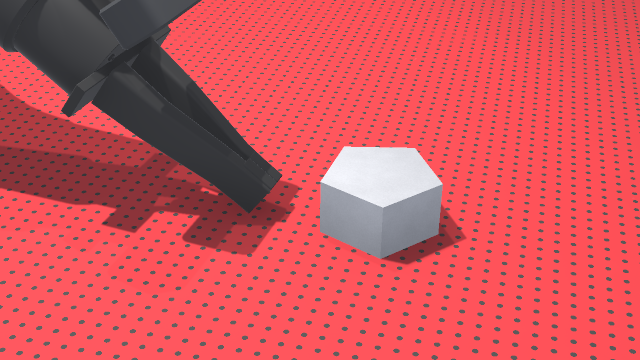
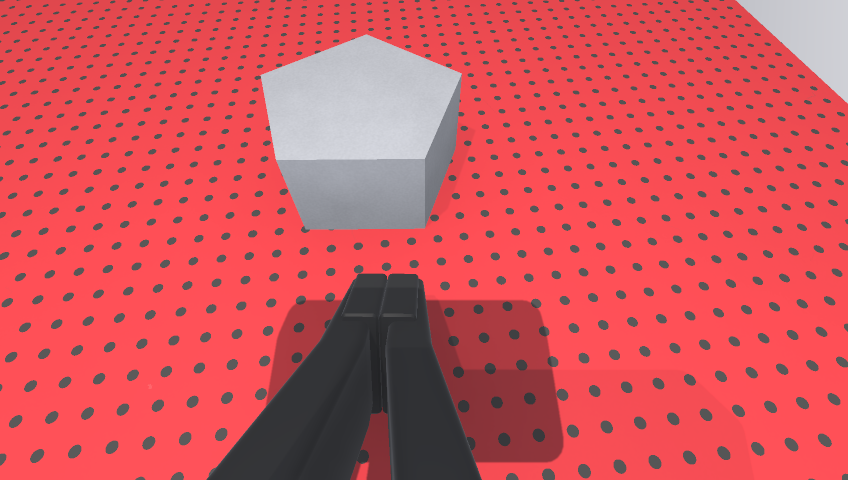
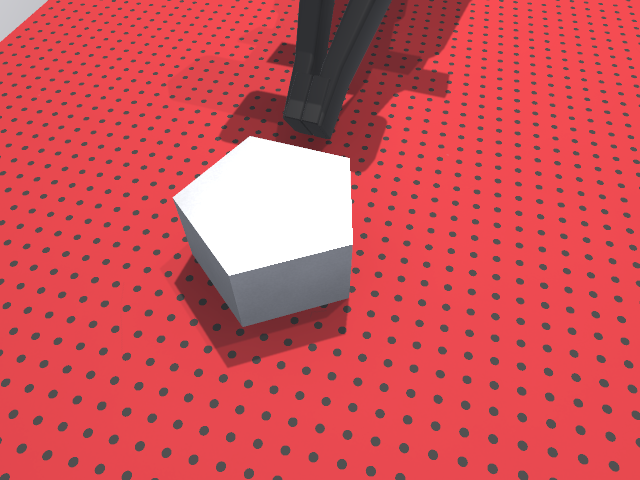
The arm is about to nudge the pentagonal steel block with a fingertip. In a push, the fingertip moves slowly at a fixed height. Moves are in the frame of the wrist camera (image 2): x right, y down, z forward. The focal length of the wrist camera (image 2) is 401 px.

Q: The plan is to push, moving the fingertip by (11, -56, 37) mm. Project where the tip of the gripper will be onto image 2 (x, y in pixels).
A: (429, 143)

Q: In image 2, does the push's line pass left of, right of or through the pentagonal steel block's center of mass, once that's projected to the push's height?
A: Right of it

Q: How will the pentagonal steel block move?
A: It slides, and turns counterclockwise by about 40° (seen from above).
